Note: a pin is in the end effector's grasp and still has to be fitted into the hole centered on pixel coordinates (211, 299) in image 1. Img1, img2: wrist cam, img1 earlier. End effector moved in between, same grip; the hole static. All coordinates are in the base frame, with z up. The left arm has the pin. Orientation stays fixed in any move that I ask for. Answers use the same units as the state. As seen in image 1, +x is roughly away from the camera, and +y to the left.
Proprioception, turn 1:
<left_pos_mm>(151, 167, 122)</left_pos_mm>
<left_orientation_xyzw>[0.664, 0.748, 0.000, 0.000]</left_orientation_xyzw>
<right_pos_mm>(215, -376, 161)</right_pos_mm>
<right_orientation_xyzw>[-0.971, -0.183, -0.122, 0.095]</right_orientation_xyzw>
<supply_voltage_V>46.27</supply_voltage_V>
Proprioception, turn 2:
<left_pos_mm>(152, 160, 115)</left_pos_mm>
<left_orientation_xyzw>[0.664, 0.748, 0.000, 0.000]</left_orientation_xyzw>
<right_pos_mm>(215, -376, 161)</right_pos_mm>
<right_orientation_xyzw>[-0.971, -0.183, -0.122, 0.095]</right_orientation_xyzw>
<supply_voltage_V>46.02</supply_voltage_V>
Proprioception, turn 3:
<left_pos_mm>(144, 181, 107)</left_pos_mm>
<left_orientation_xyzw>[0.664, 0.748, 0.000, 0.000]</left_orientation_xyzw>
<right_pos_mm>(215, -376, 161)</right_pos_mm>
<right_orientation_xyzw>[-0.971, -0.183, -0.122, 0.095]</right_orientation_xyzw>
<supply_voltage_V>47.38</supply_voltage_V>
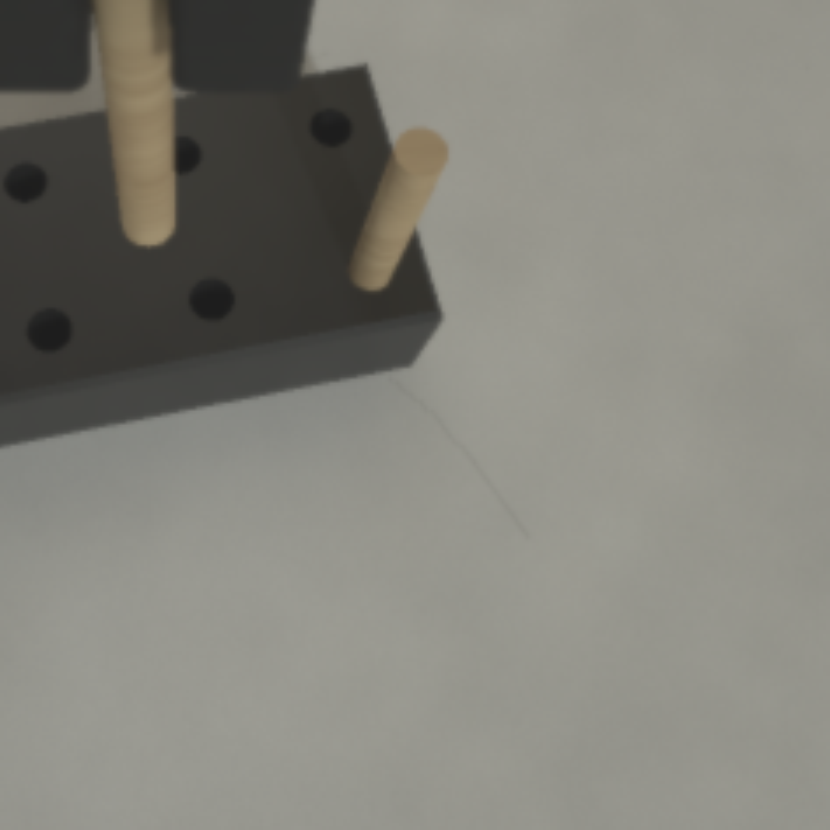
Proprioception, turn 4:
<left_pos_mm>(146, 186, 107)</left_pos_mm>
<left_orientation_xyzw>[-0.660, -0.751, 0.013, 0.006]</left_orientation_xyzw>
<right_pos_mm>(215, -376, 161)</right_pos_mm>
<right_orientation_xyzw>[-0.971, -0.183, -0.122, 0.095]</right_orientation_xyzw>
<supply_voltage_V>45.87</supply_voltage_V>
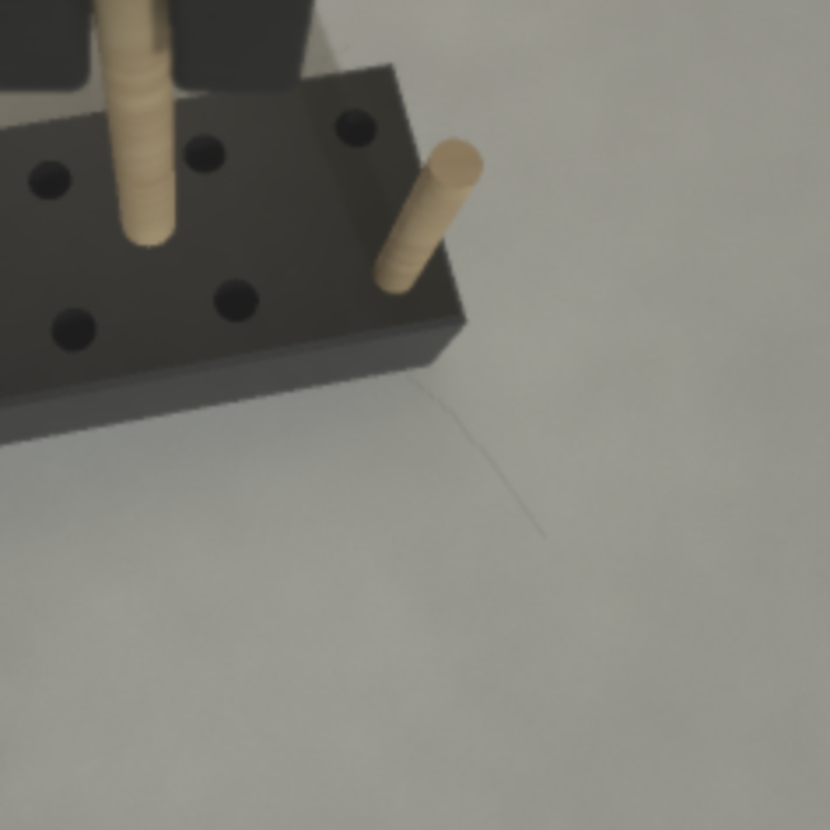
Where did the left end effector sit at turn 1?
(151, 167, 122)

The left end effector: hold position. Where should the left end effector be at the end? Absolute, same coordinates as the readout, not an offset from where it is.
(146, 186, 107)
